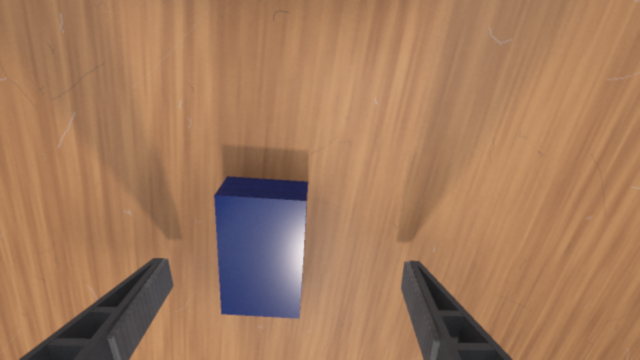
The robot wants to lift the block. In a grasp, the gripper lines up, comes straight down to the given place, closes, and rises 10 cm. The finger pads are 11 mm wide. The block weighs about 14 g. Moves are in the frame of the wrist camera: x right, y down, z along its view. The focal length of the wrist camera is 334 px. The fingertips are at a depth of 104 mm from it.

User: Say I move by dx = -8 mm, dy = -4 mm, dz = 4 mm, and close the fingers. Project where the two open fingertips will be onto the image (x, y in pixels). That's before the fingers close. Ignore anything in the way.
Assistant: (151, 255) and (374, 257)

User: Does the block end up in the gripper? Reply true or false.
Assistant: true

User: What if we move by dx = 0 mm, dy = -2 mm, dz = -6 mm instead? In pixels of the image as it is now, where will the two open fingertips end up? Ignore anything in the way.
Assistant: (163, 271) and (406, 274)
